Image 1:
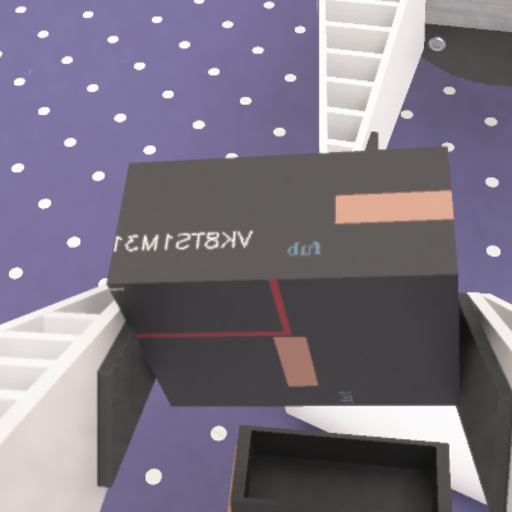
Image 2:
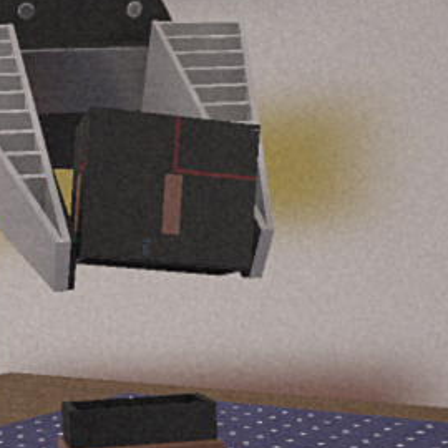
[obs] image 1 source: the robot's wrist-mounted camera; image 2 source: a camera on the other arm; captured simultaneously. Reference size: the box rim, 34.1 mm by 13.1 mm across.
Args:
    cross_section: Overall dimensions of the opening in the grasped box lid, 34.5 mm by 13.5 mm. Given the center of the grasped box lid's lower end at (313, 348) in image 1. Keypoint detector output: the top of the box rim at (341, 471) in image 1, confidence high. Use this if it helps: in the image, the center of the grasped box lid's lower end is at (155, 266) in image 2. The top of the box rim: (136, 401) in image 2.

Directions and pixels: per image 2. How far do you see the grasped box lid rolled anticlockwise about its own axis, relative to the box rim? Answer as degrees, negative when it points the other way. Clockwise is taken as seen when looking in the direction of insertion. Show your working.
Across its leading end, its midline runs from (73, 259) to (235, 273)
Matched to the box rim, that would run from (73, 260) to (236, 273)
So it's rolled about 2° anticlockwise
Final answer: 2
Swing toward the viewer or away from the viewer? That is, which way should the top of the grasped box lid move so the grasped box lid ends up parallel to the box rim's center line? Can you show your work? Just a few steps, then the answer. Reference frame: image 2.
If it were straight, the grasped box lid would be seen about 89° from end-on
It's seen about 97° from end-on
Its top leans 97 - 89 = 8° away from the viewer, so its leading end points toward the viewer
Final answer: Toward
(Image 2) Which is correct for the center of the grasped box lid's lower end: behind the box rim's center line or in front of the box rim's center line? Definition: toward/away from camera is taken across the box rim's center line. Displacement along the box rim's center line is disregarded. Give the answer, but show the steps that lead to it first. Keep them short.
Image 2: leading end at (155, 266), box rim at (136, 401)
Image 1: leading end at (313, 348), box rim at (341, 471)
Let g be the gap along the axis, d the offset away from image 2's camera, and s the offset to the right in image 2
s ≈ 5.3 mm
In image 2 it looks 30.6 mm out along the axis: 0.98 g + 0.18 d = 30.6
In image 1 it looks 15.6 mm out along the axis: 0.44 g - 0.88 d + 0.19 s = 15.6
Solving: g = 31.4 mm, d = -0.9 mm
Final answer: In front
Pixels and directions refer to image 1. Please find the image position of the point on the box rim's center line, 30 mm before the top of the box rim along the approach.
(348, 369)
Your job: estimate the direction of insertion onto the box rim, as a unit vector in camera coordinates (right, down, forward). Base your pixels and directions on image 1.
[0.05, 0.71, 0.70]
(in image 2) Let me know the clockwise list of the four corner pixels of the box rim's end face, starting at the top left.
(61, 401), (198, 392), (216, 401), (69, 411)
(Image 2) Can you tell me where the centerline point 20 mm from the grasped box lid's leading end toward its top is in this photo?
(161, 179)
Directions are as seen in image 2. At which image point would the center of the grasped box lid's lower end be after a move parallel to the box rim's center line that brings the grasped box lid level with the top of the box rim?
(159, 401)
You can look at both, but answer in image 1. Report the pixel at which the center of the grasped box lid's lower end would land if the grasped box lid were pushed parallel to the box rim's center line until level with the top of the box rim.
(310, 456)
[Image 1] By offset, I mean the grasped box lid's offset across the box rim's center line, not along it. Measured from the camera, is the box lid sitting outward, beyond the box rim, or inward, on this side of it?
Outward
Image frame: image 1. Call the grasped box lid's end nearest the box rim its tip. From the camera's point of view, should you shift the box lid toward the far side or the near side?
The near side
